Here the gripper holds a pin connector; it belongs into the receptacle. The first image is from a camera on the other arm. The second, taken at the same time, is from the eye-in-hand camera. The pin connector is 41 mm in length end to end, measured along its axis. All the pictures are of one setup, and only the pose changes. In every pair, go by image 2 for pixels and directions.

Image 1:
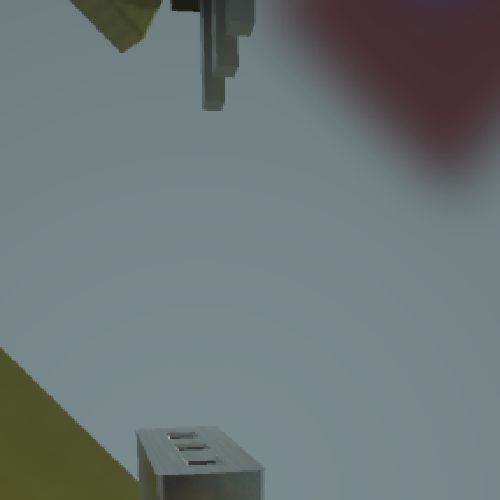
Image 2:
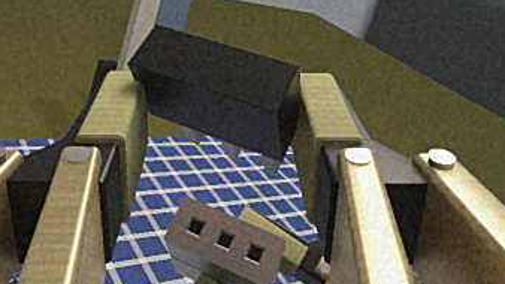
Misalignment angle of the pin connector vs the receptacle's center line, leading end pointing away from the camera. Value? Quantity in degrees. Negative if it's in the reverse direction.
-3.6
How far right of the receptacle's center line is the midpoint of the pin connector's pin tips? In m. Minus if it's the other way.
0.0033
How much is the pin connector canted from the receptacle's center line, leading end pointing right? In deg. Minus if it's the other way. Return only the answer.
6.9
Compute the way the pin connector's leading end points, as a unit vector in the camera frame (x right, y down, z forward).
[0.12, 0.64, 0.76]

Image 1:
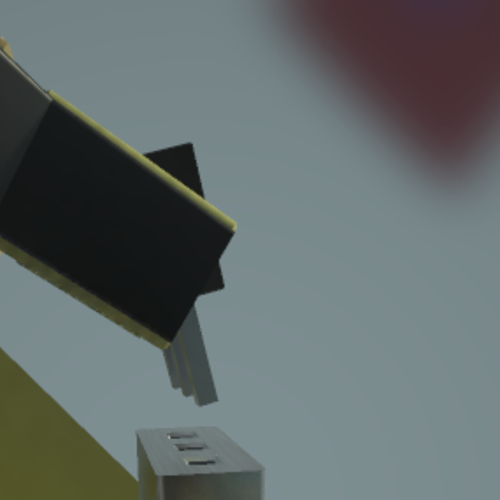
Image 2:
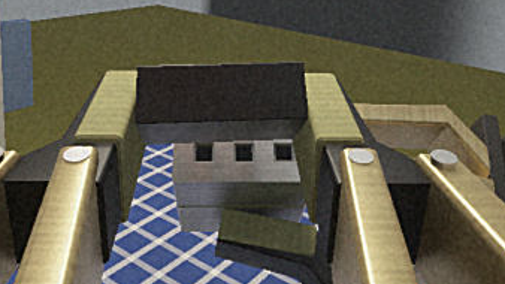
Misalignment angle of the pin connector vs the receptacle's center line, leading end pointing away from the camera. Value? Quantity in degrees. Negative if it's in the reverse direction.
14.1
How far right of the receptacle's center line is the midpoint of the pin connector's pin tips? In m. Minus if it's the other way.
-0.0083
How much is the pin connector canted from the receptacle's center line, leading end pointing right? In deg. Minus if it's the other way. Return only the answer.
-2.5
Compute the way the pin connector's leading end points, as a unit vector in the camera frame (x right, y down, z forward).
[-0.06, 0.38, 0.92]

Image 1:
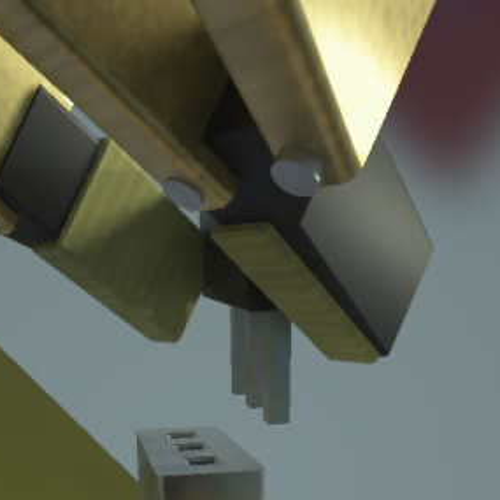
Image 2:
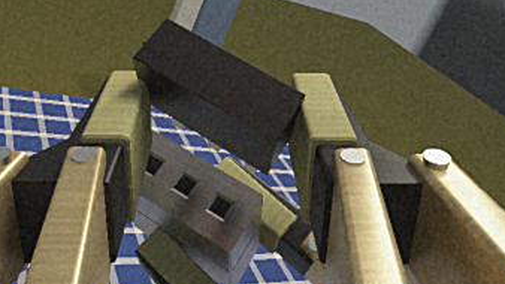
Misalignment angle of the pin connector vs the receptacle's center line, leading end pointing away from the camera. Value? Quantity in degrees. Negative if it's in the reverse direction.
5.1
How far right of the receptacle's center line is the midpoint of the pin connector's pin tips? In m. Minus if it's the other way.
0.0104
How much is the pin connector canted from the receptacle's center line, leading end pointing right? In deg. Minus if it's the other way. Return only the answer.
-2.0
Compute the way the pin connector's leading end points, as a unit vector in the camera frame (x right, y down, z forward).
[-0.04, 0.53, 0.85]

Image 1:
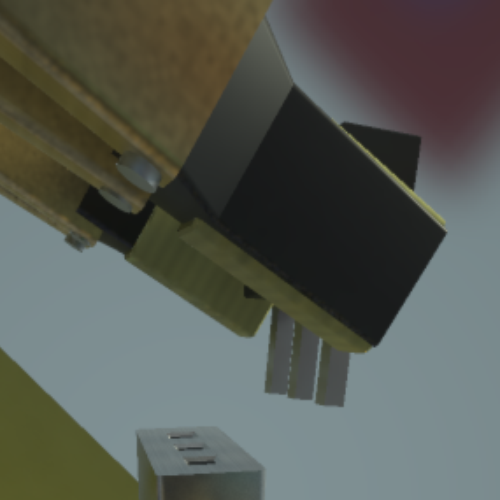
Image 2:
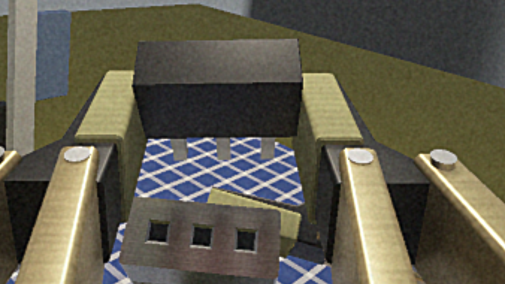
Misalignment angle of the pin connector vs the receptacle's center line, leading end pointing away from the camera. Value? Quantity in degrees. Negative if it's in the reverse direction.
-5.5
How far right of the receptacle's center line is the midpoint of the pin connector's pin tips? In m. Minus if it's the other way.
0.0071
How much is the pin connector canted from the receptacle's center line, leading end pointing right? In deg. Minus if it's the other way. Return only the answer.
1.6
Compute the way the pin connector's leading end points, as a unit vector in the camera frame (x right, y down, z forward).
[0.02, 0.67, 0.75]

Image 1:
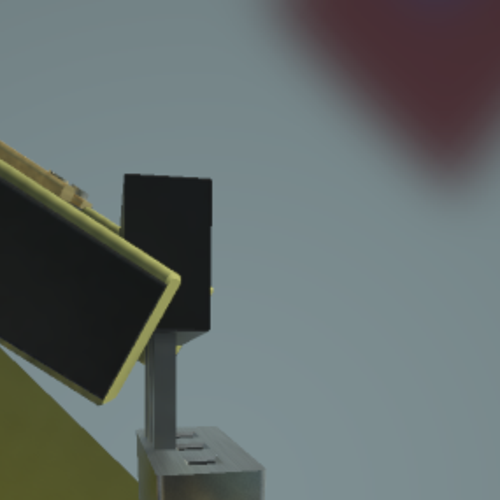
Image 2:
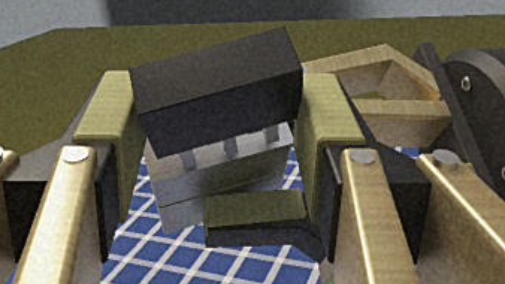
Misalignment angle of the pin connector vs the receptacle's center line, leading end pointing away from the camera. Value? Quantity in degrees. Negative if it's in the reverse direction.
-0.5
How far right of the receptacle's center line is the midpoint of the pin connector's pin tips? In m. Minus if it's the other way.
0.0044
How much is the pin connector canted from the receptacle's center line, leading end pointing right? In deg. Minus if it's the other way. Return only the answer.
6.4
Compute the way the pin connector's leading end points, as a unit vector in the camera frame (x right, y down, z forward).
[0.08, 0.60, 0.80]
